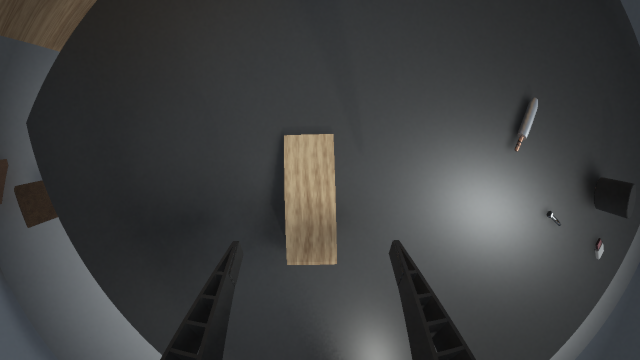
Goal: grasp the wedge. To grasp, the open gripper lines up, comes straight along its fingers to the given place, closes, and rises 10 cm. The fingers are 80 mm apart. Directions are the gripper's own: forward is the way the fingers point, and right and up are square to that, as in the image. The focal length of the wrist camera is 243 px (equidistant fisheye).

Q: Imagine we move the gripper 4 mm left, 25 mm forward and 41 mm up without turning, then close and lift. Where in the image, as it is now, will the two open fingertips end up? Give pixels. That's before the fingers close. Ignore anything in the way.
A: (230, 158) and (385, 157)

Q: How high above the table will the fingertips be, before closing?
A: 29 mm

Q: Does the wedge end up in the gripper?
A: No.
